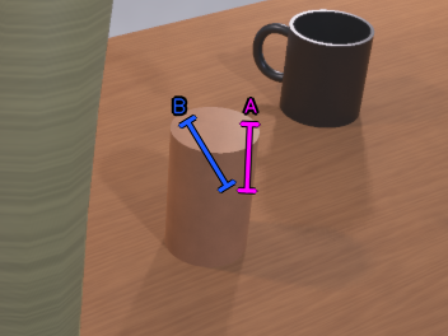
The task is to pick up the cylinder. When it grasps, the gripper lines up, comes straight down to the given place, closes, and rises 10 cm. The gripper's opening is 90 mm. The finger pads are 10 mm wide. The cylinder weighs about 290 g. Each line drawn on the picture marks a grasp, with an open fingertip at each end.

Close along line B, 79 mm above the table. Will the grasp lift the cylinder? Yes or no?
Yes
